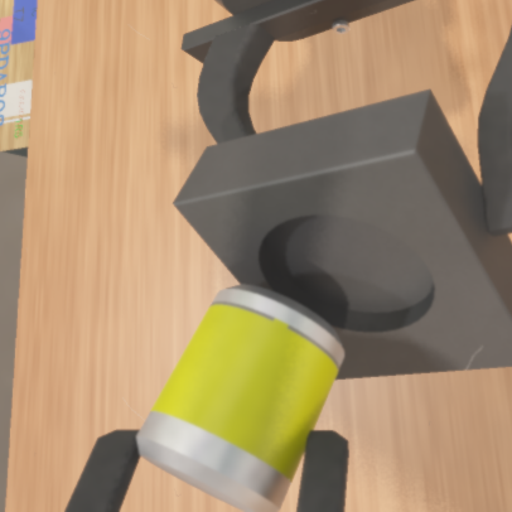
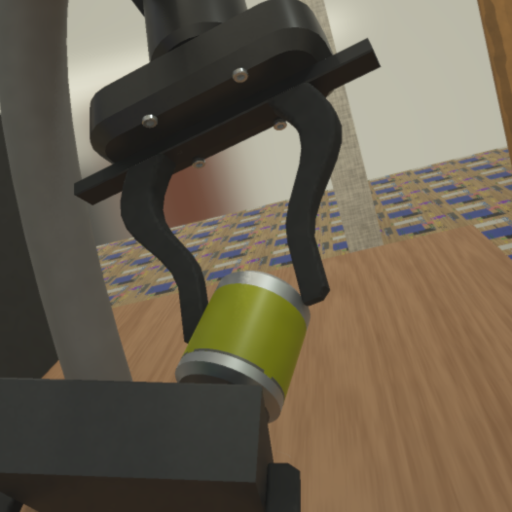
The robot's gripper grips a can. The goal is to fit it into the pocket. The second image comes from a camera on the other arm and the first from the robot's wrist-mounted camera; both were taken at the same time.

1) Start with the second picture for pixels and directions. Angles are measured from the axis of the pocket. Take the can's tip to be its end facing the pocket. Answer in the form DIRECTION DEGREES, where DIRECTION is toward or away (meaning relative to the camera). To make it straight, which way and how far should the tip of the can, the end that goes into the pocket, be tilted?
away 4

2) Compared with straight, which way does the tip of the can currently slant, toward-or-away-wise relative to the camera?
Toward the camera

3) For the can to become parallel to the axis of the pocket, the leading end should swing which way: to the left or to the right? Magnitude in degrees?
right, 16 degrees

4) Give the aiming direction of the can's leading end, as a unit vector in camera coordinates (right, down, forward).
[-0.30, 0.62, -0.73]

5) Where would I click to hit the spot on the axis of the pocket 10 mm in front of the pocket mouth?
[171, 378]

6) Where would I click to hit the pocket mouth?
[163, 423]

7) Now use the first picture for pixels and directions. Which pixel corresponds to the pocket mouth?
[345, 277]

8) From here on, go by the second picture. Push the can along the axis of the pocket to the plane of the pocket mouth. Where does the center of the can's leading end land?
[220, 428]

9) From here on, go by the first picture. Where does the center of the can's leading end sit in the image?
[284, 316]

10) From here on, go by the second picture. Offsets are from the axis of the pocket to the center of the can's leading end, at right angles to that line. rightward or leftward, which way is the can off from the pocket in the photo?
rightward

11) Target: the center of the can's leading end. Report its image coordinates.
[223, 402]

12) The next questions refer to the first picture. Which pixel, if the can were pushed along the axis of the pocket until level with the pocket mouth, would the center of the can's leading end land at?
[293, 291]

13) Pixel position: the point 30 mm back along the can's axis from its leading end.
[201, 486]

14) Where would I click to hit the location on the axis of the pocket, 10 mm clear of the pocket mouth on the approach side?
[330, 324]

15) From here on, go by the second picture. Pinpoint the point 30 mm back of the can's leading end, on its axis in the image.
[265, 298]

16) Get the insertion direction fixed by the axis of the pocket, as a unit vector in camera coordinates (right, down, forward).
[-0.04, 0.74, -0.68]

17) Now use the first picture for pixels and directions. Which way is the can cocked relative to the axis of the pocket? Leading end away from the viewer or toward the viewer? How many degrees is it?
toward, 15 degrees

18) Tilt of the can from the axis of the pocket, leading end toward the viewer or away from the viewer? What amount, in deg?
toward, 15 degrees

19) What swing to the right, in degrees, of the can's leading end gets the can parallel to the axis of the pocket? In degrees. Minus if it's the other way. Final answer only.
-7

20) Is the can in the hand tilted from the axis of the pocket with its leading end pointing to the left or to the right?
right
